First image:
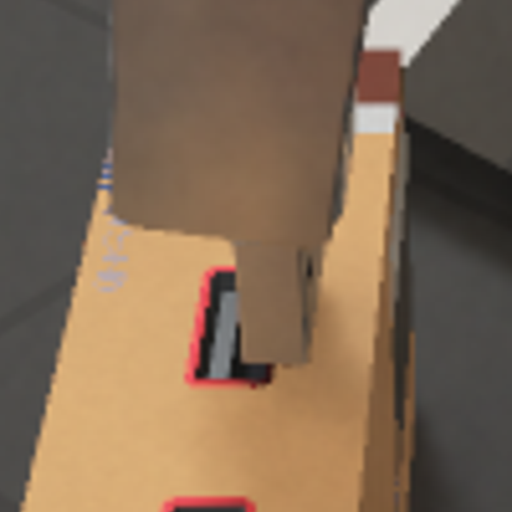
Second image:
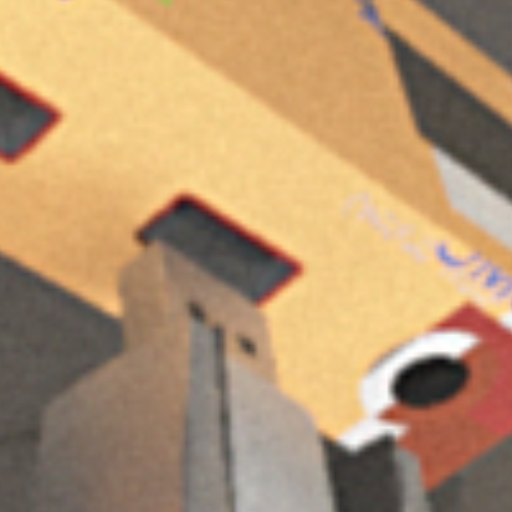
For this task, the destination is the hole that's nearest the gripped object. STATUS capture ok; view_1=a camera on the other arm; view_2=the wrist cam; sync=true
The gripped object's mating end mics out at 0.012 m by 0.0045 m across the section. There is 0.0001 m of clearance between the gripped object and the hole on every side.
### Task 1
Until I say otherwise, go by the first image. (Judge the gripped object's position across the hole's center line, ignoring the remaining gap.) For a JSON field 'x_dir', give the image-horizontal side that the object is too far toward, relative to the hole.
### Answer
right
